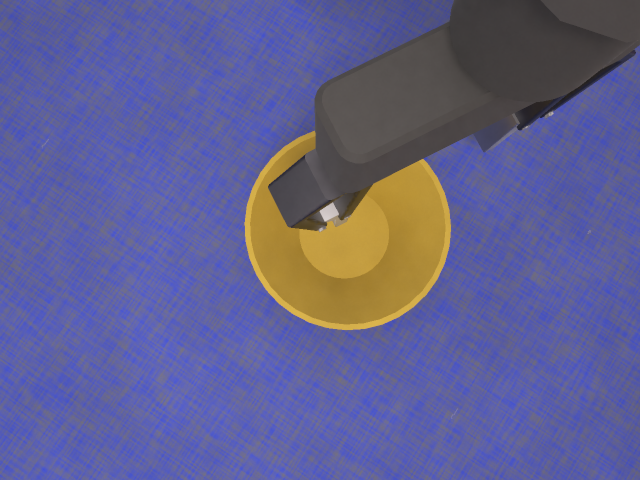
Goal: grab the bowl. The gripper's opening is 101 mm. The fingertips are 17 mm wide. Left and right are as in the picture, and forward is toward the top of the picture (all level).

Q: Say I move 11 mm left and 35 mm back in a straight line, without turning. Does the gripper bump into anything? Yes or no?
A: No
